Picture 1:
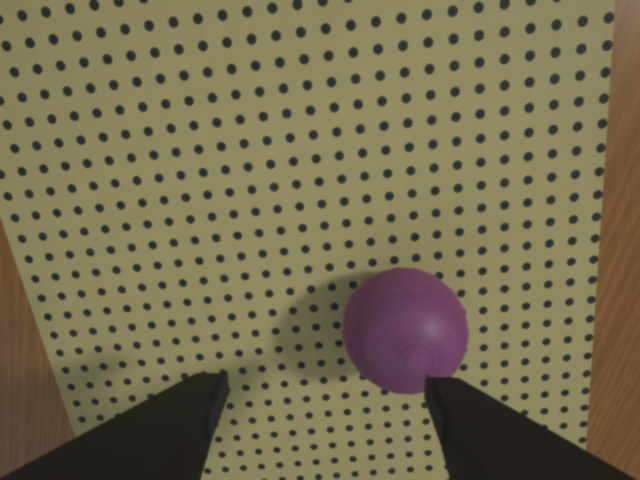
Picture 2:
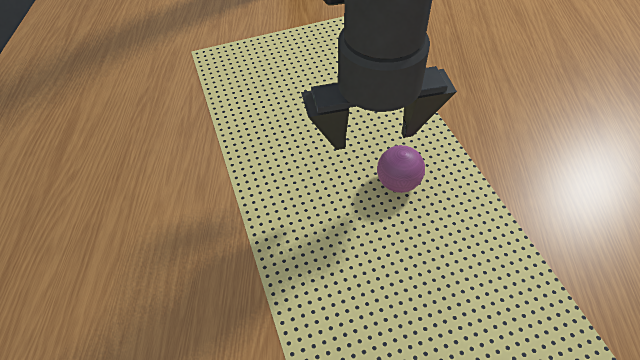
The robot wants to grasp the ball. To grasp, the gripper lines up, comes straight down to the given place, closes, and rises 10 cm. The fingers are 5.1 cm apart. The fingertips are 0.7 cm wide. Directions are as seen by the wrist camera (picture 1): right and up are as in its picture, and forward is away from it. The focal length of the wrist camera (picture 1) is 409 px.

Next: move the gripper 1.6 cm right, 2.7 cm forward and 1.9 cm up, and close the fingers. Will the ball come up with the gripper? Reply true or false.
false
